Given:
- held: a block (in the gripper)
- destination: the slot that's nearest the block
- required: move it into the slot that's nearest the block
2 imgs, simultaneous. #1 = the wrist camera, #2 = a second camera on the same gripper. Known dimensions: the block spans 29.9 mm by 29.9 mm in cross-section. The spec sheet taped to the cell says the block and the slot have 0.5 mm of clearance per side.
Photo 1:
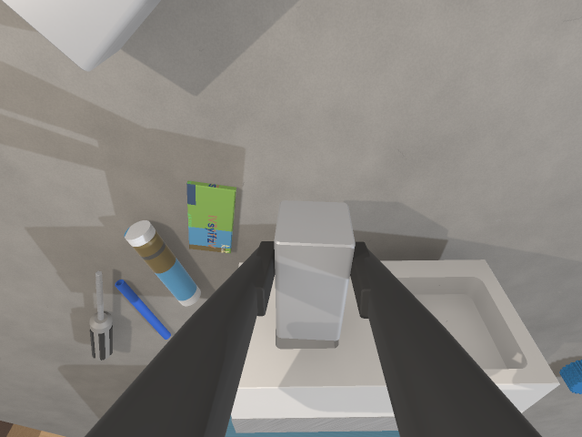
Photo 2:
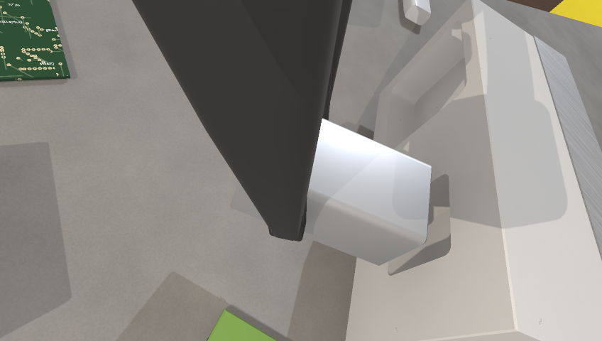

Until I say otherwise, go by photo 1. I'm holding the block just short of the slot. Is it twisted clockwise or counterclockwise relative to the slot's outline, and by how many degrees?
Clockwise, 3 degrees.
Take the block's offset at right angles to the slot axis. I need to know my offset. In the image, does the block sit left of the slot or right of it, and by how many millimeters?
Right of it, 1.0 mm
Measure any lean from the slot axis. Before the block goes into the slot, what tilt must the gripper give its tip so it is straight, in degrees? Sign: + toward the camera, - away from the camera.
-6°
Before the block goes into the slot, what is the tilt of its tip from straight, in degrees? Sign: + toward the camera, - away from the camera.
+6°
